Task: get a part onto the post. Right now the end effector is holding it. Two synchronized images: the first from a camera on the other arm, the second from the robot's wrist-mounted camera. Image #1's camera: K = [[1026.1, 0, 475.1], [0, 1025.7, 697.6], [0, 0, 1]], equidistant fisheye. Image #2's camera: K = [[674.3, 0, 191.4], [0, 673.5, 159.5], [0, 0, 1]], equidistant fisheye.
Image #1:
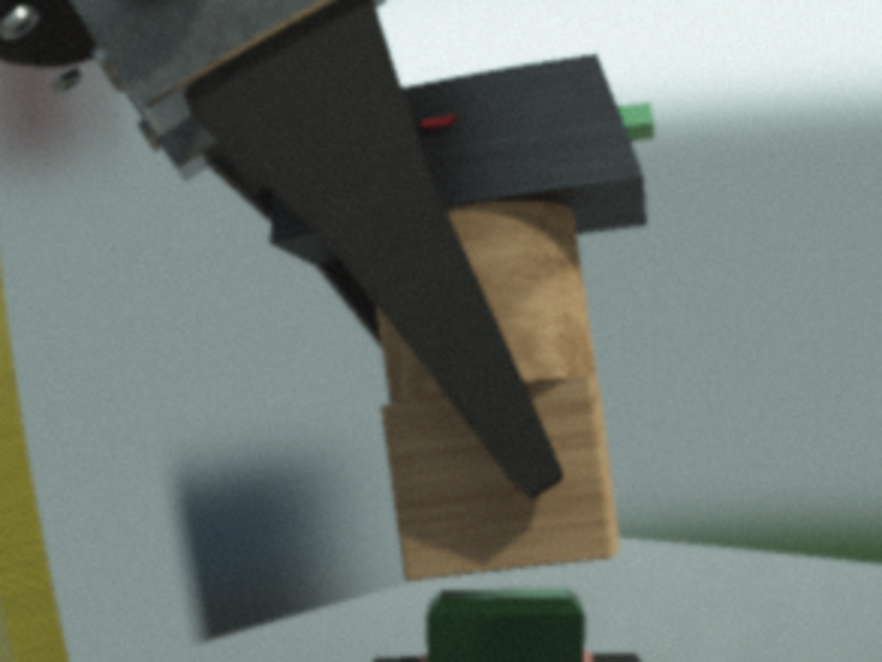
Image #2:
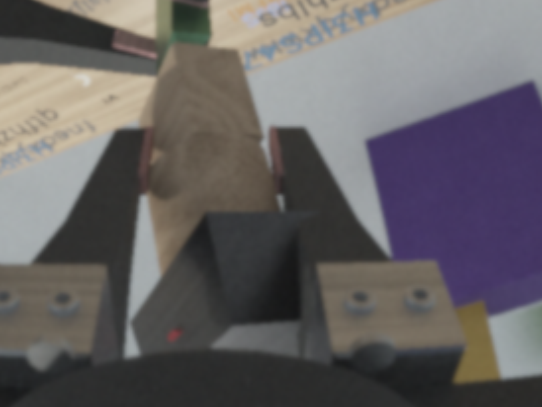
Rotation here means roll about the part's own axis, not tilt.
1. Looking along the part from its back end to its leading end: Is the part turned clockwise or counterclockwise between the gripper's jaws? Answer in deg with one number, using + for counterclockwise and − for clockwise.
-21
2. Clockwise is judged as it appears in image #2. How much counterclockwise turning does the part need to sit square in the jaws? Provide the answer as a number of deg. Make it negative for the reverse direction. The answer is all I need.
21
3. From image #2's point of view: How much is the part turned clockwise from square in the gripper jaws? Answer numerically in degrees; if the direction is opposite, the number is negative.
21
